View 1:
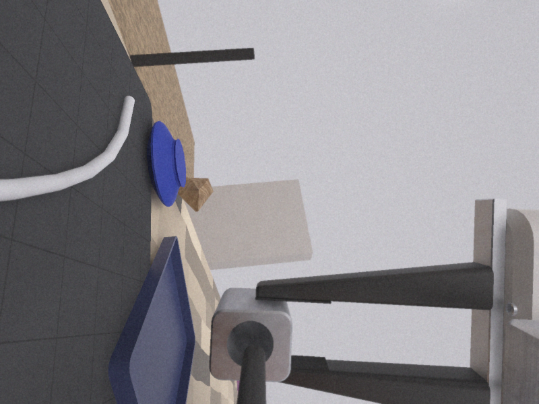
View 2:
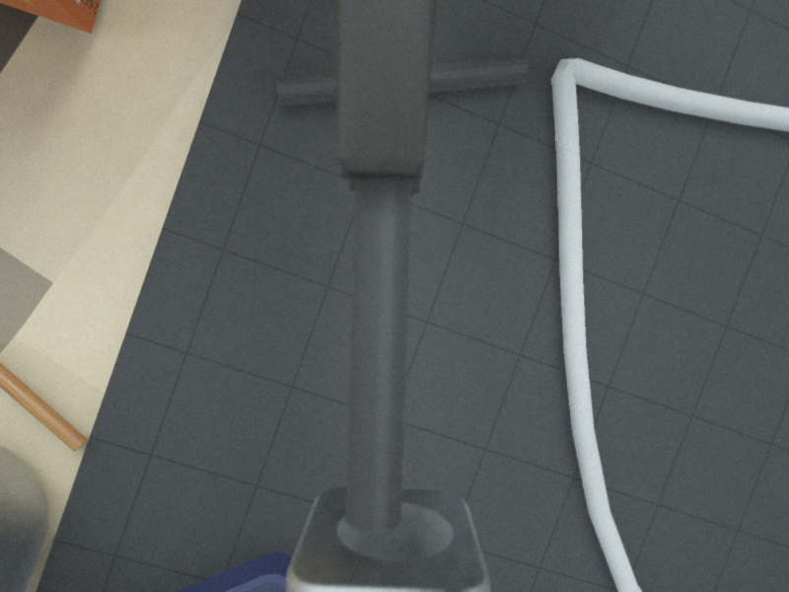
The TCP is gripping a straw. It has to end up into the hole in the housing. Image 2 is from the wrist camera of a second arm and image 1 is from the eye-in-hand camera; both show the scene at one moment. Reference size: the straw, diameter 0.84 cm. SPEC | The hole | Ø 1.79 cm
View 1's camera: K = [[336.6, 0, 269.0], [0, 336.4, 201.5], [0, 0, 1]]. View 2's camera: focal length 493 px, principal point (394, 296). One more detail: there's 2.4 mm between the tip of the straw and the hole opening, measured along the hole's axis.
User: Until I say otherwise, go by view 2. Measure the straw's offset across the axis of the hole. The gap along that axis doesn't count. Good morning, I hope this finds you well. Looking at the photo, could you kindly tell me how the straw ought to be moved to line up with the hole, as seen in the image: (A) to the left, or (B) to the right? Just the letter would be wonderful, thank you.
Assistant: B
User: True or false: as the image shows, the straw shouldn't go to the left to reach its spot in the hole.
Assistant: True
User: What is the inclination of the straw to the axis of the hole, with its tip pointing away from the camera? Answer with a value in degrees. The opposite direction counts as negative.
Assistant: 0
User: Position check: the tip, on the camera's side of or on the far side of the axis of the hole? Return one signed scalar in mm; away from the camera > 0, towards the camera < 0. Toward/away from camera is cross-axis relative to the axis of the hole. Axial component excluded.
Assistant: -1.6
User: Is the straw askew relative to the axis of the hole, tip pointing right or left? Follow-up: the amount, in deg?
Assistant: 0°
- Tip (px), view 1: (254, 356)
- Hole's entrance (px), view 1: (250, 344)
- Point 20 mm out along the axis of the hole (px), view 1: (248, 369)
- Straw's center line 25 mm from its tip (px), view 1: (252, 392)
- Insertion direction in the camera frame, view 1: [-0.02, 0.02, 1.00]
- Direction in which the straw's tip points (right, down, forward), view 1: [-0.02, 0.02, 1.00]
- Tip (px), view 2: (373, 517)
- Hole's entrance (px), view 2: (395, 528)
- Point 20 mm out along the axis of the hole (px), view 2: (399, 400)
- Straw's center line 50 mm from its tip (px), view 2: (383, 186)
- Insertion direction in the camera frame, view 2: [-0.03, 1.00, 0.03]
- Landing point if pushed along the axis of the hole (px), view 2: (373, 533)
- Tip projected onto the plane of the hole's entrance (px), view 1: (254, 353)
